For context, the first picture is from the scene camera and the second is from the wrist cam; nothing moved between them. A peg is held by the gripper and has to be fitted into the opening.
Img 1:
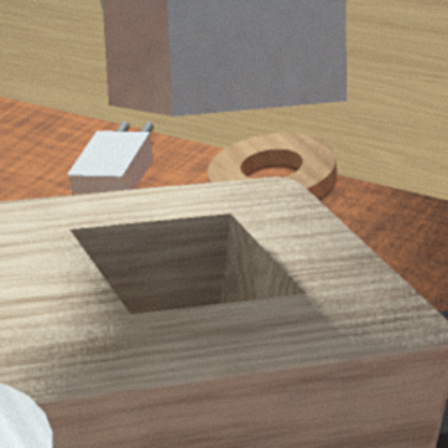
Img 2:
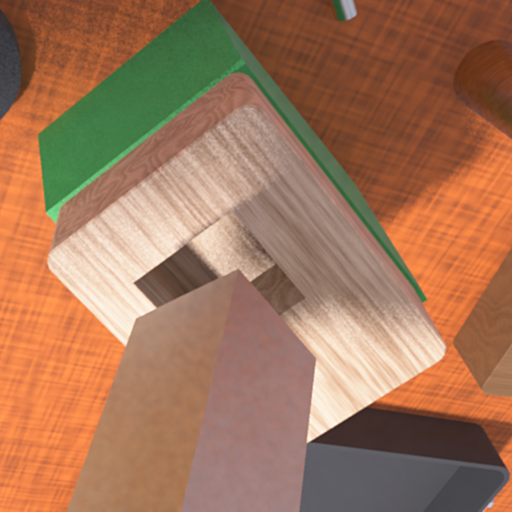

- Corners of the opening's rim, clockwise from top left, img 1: [68, 229], [230, 213], [306, 293], [130, 314]
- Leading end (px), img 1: [223, 103]

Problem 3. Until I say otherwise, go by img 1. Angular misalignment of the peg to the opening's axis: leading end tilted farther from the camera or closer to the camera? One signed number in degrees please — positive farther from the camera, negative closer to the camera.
-16
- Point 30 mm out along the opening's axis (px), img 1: [202, 84]
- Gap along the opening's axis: 27.4 mm

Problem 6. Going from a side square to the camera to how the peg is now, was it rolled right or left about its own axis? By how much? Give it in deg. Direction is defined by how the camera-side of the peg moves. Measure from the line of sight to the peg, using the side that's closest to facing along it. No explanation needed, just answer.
Right, 23°
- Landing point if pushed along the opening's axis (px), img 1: [205, 262]
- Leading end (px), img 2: [225, 338]
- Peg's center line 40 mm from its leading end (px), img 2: [189, 491]

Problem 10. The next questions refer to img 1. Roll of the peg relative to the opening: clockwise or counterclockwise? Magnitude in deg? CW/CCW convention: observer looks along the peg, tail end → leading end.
Clockwise, 1°

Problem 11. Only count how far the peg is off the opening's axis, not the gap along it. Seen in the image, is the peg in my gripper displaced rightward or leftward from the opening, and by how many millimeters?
Rightward, 3.5 mm

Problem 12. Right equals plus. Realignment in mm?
-3.5 mm
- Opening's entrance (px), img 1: [184, 260]
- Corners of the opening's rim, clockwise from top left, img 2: [132, 282], [232, 210], [305, 297], [208, 363]
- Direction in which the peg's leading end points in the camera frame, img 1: [0.05, 0.95, 0.31]
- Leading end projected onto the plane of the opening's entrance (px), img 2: [216, 278]
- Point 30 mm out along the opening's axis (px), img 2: [230, 358]
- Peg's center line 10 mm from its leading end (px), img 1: [220, 36]
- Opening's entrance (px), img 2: [219, 290]

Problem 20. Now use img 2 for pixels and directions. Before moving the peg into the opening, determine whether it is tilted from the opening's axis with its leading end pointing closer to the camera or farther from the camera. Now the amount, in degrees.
Closer, 10°

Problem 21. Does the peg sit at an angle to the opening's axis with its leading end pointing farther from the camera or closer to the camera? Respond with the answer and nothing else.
Closer

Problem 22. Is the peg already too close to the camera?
Yes

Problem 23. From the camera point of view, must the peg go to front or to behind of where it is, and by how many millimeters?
To behind, 3.5 mm
